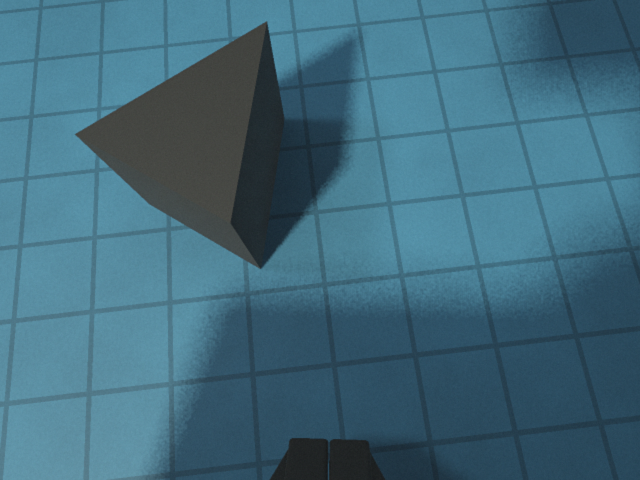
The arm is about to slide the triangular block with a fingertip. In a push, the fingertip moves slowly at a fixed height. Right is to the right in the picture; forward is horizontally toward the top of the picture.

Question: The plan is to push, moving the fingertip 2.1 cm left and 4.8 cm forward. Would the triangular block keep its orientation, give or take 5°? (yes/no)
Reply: yes

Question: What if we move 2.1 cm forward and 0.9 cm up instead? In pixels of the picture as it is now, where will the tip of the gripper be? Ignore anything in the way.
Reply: (328, 346)

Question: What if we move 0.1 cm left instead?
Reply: (326, 450)
